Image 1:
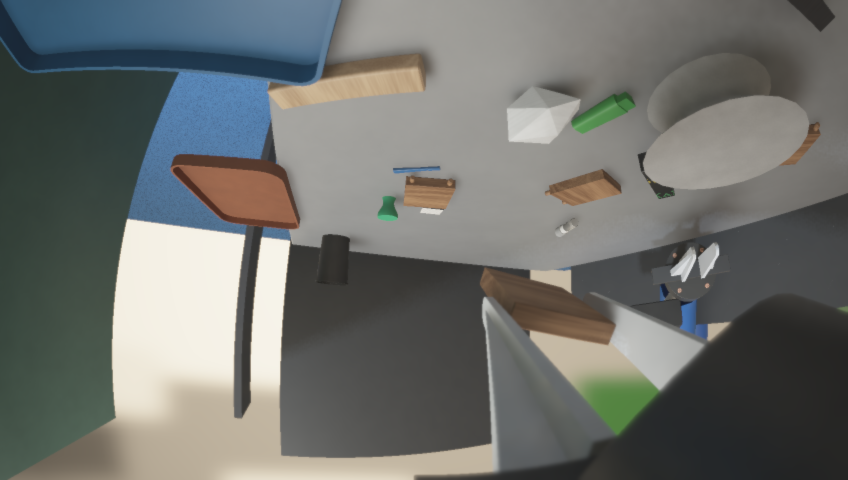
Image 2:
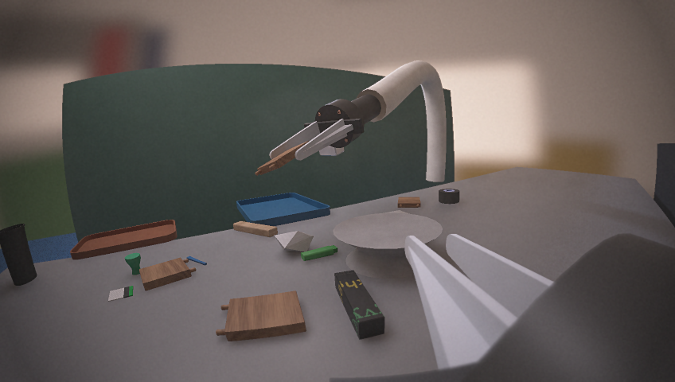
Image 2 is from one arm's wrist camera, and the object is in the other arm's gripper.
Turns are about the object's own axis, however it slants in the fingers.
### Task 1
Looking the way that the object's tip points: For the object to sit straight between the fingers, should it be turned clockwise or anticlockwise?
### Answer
Anticlockwise
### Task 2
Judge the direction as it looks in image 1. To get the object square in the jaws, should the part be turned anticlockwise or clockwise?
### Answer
Anticlockwise
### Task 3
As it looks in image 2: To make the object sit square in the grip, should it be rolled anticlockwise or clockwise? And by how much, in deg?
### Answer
Clockwise, 15°
